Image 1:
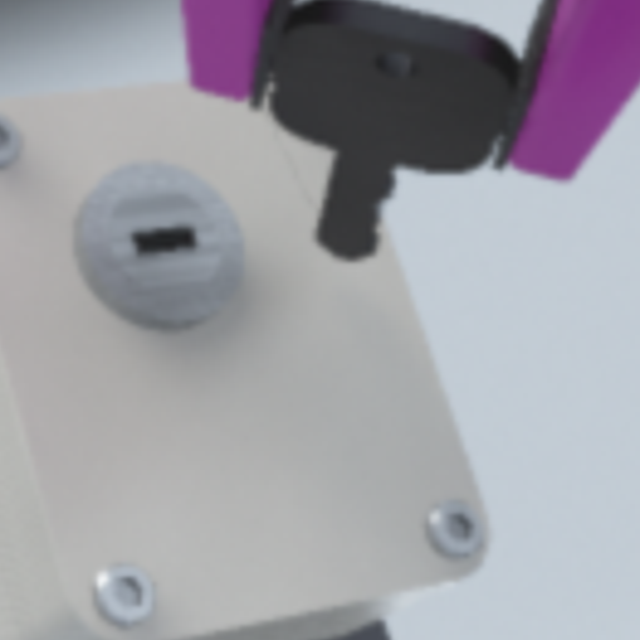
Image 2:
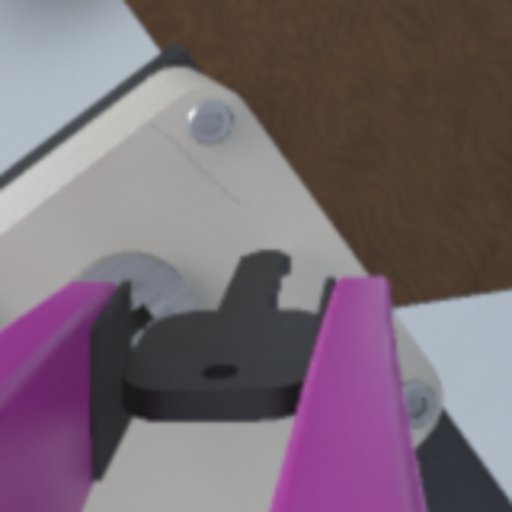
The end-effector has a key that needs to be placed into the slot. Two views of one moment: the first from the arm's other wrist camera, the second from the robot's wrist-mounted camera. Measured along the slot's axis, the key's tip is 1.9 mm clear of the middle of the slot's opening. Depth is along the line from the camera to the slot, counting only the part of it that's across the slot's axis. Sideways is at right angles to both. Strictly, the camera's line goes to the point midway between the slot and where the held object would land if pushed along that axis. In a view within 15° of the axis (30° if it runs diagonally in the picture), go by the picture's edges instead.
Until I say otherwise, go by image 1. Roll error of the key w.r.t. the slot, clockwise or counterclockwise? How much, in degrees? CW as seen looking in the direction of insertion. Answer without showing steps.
Clockwise, 34.4°

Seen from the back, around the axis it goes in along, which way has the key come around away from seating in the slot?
Clockwise

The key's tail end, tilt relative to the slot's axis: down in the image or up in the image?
Up

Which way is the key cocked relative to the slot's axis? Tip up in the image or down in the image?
Down

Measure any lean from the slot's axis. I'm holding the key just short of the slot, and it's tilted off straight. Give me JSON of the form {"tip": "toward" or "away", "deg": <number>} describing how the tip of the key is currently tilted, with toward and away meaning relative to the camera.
{"tip": "away", "deg": 13.6}

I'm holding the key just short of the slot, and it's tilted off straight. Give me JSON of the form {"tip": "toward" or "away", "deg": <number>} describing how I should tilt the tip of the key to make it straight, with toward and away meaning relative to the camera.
{"tip": "toward", "deg": 13.6}

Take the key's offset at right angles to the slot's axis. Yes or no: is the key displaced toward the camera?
No

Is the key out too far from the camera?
Yes
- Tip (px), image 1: (345, 250)
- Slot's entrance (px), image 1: (164, 240)
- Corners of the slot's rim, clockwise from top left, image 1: (129, 232), (191, 224), (199, 247), (137, 256)
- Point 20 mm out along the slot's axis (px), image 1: (244, 160)
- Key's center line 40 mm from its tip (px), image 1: (398, 57)
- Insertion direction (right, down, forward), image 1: [-0.29, 0.35, 0.89]
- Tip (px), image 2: (269, 257)
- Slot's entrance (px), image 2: (125, 330)
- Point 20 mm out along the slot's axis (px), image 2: (146, 377)
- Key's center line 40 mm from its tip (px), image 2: (222, 382)
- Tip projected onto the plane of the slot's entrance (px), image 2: (266, 254)
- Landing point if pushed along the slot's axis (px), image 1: (337, 257)

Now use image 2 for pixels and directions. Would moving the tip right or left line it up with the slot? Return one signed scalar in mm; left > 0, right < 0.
19.5

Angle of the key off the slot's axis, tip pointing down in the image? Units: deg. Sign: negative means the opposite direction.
-5.2

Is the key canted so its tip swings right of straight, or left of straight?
Right

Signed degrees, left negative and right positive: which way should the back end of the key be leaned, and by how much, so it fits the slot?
+20.5°
